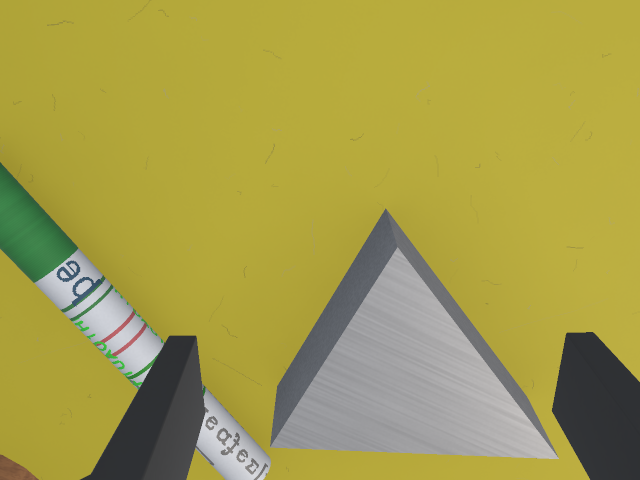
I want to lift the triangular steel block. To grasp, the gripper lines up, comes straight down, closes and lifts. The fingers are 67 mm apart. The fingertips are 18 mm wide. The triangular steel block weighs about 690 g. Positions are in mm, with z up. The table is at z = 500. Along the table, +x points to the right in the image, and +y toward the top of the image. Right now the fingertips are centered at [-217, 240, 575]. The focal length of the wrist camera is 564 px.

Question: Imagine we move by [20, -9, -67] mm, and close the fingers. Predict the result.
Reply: It slips out of the fingers as they lift.

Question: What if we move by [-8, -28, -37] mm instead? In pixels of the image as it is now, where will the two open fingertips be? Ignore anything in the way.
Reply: [206, 377] and [456, 375]

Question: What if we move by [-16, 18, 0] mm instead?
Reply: [103, 291] and [485, 288]

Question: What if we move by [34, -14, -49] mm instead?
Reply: [361, 310] and [603, 308]
